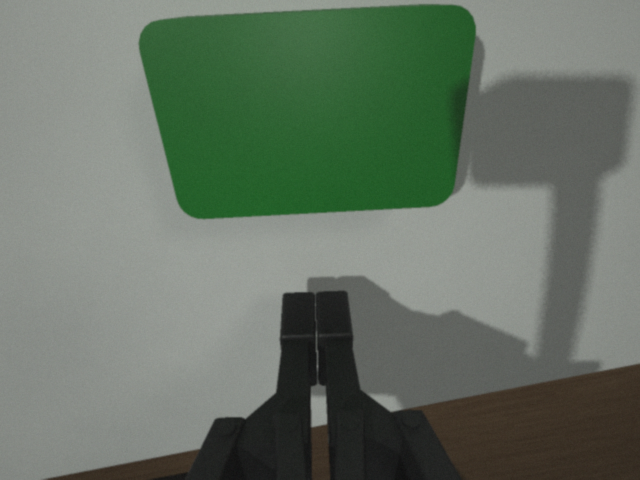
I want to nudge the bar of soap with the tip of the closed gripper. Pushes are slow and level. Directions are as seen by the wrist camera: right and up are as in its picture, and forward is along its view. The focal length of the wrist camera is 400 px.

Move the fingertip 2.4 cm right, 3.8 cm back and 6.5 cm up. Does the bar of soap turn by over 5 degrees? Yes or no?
Yes

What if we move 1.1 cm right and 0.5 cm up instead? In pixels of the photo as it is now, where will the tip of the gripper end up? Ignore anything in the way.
[346, 304]

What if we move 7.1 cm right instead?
[513, 317]

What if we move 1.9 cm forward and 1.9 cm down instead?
[316, 354]
